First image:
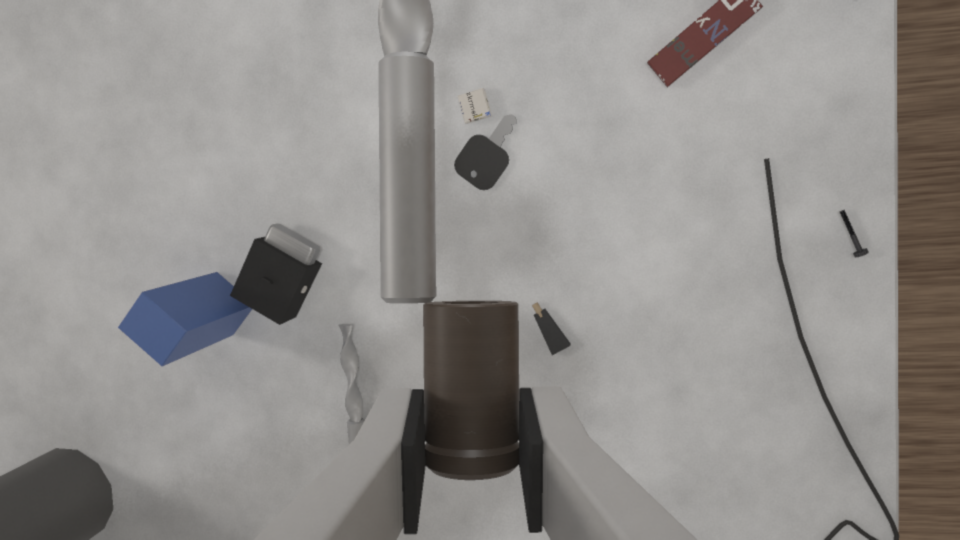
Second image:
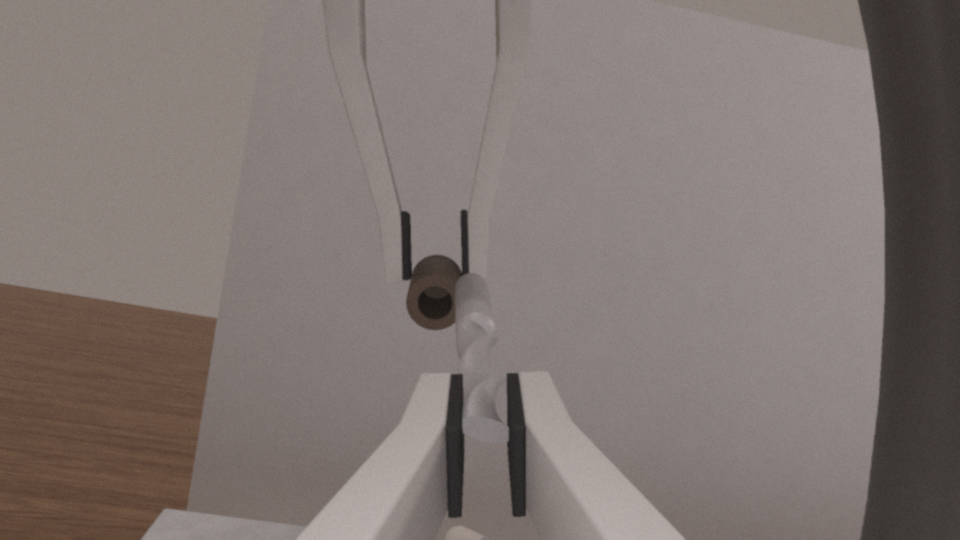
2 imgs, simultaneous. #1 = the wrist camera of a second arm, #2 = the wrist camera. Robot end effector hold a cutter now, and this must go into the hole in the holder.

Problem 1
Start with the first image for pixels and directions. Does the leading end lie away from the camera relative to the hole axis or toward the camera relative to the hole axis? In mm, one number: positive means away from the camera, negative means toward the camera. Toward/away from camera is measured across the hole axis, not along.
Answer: -4
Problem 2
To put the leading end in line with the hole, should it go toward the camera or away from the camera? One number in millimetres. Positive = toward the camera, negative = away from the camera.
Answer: -4
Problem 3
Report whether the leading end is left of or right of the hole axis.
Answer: left
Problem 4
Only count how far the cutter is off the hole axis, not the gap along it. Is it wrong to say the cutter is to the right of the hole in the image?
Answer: Yes
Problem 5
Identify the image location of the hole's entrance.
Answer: (470, 302)
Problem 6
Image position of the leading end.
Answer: (408, 302)
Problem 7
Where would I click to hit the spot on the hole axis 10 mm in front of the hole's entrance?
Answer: (470, 254)
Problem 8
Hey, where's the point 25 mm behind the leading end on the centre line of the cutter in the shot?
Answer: (407, 177)
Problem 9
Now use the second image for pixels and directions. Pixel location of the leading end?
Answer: (471, 288)
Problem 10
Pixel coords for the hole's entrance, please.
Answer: (435, 302)
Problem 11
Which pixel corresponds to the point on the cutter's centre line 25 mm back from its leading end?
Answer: (473, 308)
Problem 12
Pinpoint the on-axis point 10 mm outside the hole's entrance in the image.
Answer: (434, 311)
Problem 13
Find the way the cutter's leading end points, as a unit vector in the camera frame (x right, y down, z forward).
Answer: [-0.04, -0.23, 0.97]
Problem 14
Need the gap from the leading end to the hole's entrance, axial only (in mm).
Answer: 0
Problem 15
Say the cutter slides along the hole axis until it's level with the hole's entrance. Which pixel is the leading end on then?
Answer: (471, 287)
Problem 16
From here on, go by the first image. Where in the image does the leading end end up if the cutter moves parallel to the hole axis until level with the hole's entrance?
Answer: (408, 304)
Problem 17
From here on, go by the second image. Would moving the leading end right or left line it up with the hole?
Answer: left
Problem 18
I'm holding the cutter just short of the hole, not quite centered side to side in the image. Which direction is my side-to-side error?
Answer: Rightward.
